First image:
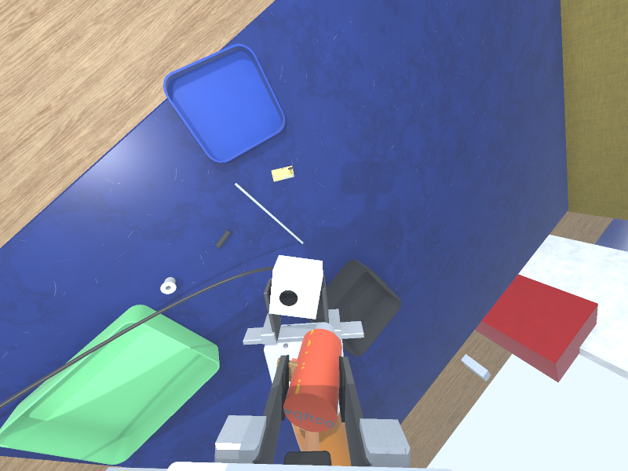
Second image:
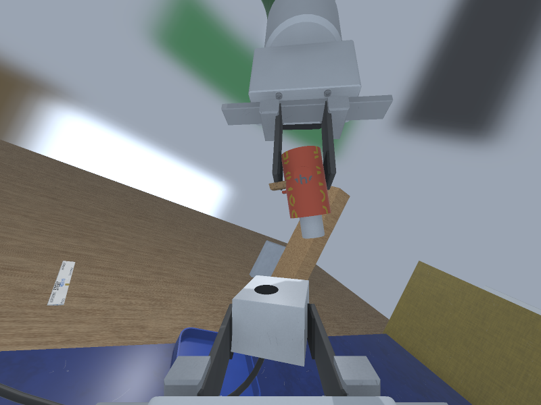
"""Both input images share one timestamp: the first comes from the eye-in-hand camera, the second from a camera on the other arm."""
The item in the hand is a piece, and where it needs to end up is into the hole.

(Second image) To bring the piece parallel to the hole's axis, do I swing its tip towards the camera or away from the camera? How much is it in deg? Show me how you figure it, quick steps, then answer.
If it were straight, the piece would be seen about 83° from end-on
It's seen about 82° from end-on
Its tail end leans 83 - 82 = 1° towards the camera, so its tip points away from the camera
Final answer: towards, 1 deg
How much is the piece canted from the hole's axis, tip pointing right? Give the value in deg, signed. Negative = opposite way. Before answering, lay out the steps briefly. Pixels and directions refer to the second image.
Tip at (313, 236)
50 mm back along its center line: (301, 160)
If it were straight, that would be at (313, 159)
The difference has a component of 12.1 px left
At about 1.55 px/mm, that's 12.1 / 1.55 = 7.8 mm
Its tail end leans asin(7.8 / 50) = 9° that way, so its tip points right
Final answer: 9
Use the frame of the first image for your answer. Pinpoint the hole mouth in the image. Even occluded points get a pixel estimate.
(288, 298)
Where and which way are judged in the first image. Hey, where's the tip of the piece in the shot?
(324, 330)
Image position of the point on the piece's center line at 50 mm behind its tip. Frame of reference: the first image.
(311, 402)
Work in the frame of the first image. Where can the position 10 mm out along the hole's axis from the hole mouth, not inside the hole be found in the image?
(286, 305)
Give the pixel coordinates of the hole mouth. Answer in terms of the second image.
(266, 289)
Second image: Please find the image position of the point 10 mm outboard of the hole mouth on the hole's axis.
(266, 273)
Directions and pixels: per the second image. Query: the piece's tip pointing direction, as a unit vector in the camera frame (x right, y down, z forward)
[0.14, 0.99, -0.07]
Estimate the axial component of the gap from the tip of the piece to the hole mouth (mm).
35.1 mm
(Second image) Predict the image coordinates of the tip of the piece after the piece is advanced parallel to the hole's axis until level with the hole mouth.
(313, 293)
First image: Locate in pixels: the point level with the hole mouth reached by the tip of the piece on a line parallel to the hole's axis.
(323, 300)
